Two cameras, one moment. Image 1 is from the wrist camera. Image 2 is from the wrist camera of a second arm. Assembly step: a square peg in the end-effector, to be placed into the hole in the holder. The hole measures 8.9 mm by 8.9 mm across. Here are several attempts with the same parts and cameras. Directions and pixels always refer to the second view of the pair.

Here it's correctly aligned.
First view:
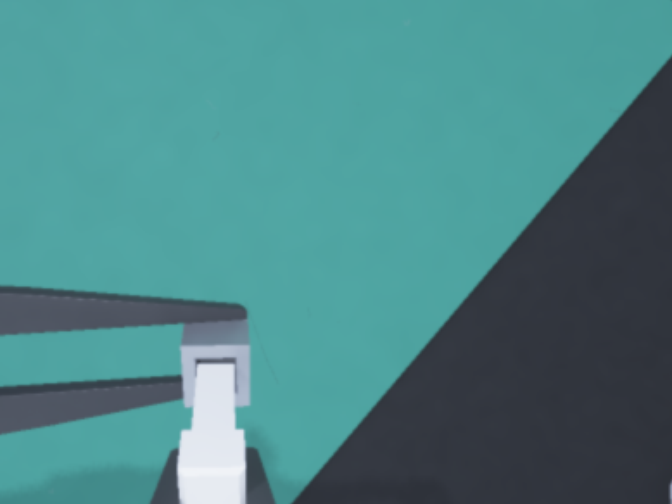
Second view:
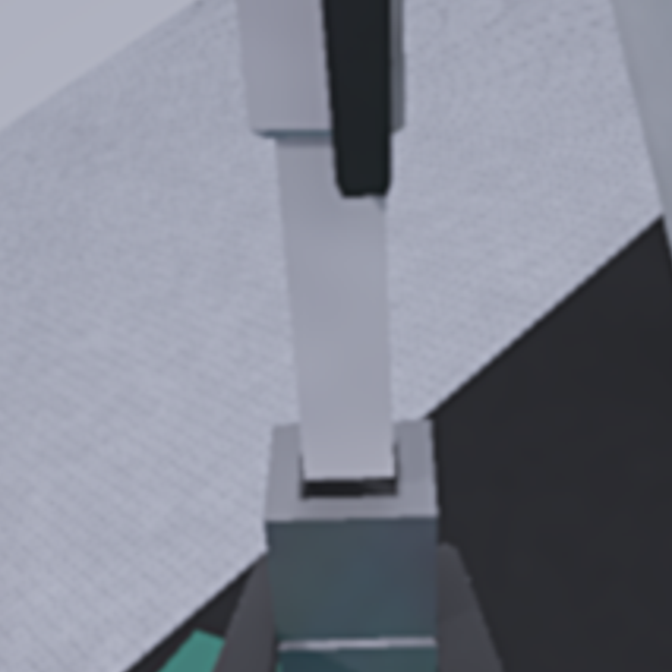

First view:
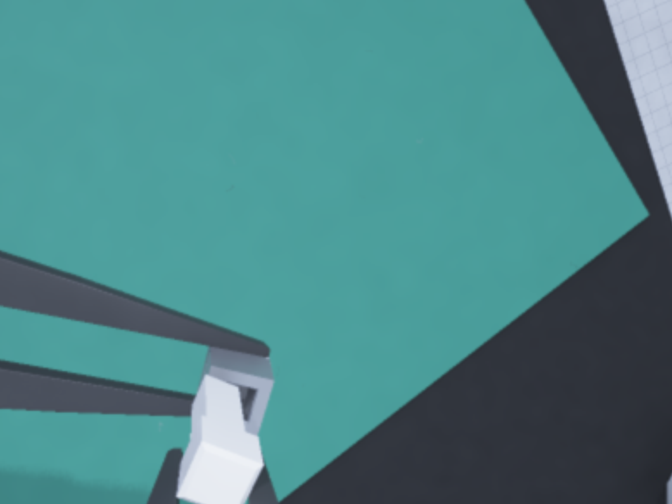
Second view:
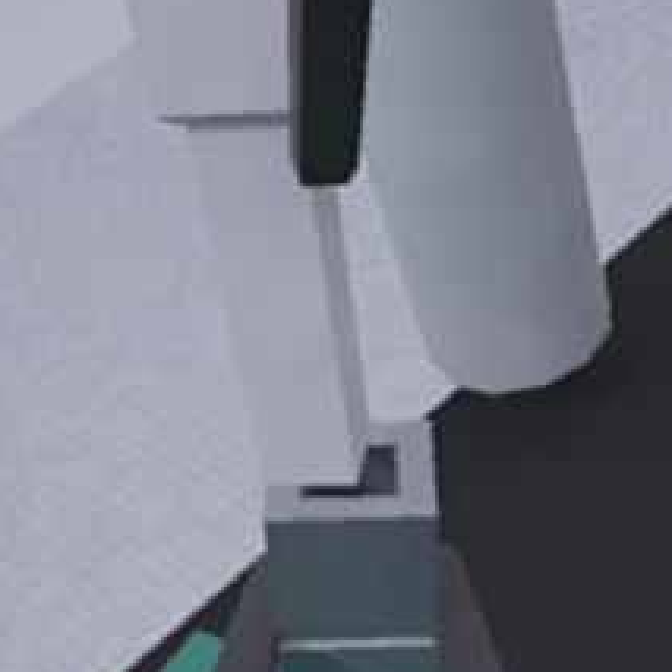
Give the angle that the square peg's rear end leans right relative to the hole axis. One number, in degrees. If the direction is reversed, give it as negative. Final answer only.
-5
